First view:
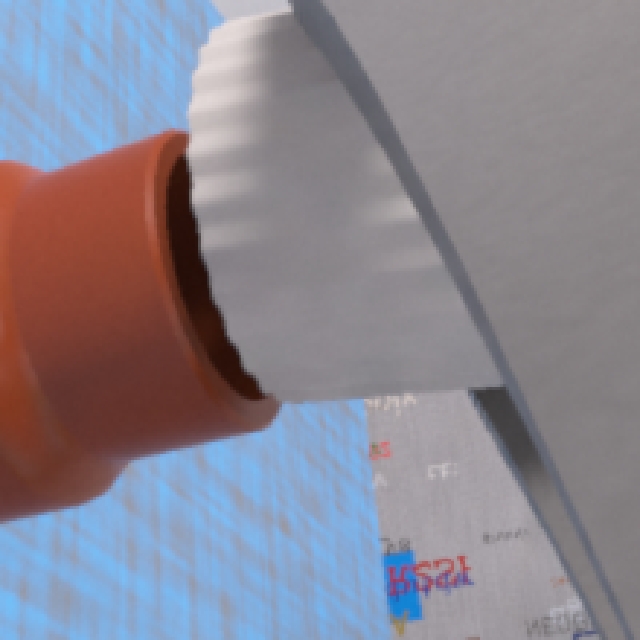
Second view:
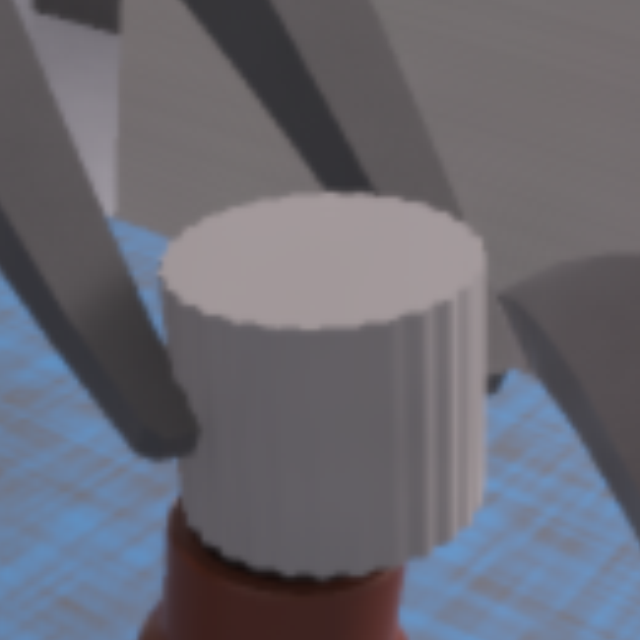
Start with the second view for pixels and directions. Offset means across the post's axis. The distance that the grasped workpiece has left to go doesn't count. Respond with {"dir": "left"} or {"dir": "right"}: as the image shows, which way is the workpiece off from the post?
{"dir": "right"}
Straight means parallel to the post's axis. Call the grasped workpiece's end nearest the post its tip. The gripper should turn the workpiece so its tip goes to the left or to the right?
So the tip goes to the left.
